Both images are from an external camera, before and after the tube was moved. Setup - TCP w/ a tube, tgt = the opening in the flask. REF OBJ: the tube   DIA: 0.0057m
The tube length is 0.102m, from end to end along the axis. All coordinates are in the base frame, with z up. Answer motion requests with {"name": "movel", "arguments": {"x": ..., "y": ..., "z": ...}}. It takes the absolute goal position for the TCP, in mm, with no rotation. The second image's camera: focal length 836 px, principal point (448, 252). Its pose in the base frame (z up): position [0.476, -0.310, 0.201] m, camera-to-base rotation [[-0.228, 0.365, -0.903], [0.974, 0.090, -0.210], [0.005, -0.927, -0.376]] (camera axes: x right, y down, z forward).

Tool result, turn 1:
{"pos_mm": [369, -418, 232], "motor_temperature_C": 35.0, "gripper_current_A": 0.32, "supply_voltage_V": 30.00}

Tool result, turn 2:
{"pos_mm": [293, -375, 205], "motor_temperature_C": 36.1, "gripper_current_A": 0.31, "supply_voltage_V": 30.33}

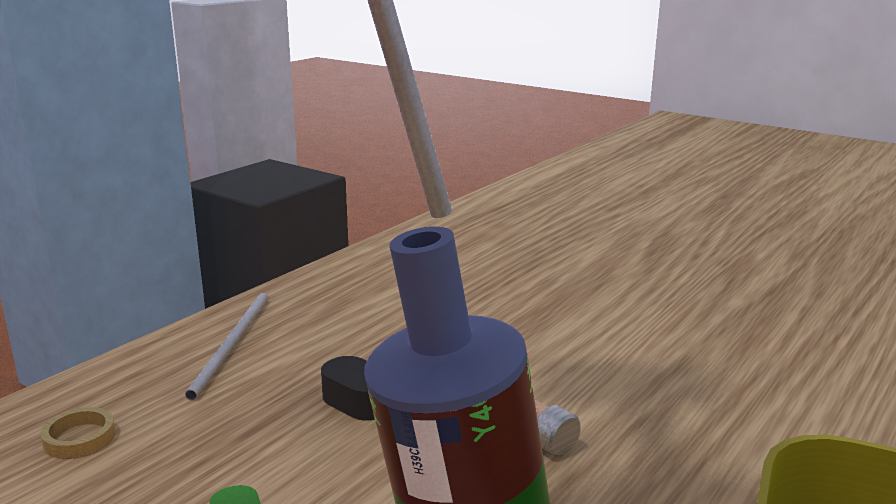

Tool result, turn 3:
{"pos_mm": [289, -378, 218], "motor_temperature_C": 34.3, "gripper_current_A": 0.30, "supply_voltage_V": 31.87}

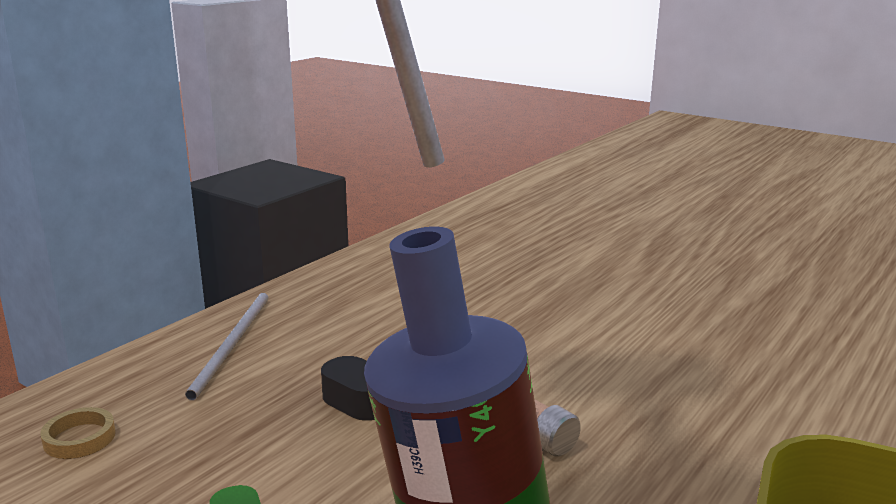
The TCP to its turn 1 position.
{"name": "movel", "arguments": {"x": 369, "y": -418, "z": 232}}
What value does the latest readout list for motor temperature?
34.3 C
